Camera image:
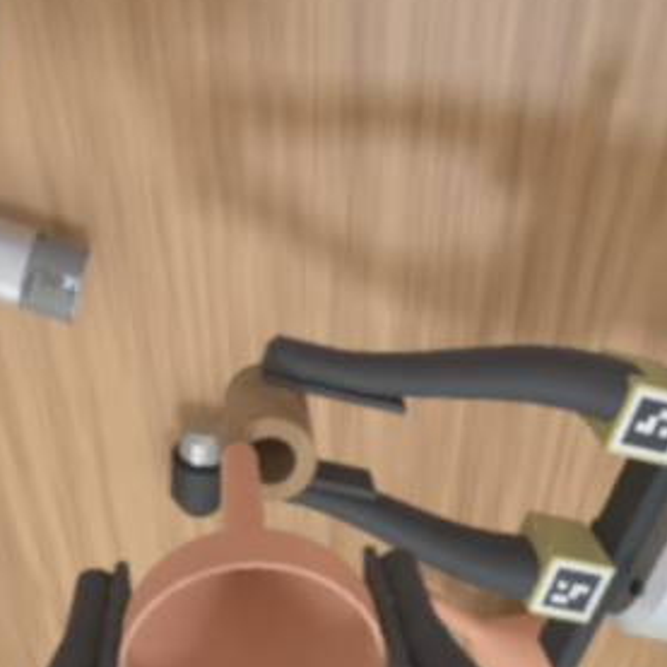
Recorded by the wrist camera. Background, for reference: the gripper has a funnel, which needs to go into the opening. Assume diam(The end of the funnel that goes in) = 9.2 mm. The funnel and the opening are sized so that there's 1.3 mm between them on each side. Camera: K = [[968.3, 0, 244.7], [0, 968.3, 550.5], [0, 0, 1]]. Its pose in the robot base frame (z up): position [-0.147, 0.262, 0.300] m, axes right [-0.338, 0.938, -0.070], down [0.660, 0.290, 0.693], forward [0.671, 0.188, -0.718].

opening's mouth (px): (269, 461)
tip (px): (239, 457)
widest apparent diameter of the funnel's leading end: 34 px
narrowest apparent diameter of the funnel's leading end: 31 px
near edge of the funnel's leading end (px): (238, 442)
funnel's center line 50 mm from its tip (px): (246, 581)
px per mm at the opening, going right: 4.6
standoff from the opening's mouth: 1.0 mm
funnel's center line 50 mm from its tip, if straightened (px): (240, 585)

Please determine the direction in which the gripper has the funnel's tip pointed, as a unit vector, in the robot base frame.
[0.26, -0.01, -0.97]

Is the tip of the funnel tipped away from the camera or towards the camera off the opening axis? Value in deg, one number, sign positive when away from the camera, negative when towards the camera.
+1

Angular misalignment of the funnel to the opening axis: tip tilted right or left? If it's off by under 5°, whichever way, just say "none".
none

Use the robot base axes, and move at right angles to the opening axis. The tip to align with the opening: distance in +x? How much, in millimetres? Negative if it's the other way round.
-1.0

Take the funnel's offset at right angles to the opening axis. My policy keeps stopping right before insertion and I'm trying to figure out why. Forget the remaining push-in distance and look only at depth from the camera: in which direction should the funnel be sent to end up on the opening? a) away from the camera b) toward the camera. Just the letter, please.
a

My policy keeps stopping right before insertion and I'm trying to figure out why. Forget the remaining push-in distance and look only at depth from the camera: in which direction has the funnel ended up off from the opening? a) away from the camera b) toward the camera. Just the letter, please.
b
